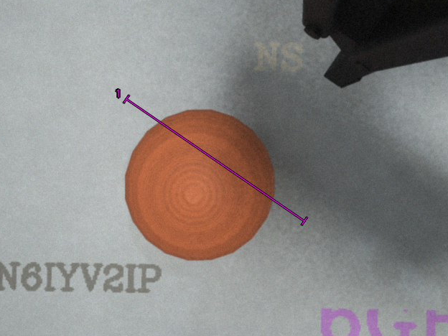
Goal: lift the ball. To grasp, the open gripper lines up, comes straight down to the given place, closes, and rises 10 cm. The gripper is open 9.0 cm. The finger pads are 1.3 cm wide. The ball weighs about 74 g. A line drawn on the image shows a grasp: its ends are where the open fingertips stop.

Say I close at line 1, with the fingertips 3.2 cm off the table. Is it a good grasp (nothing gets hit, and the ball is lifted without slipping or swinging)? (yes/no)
yes
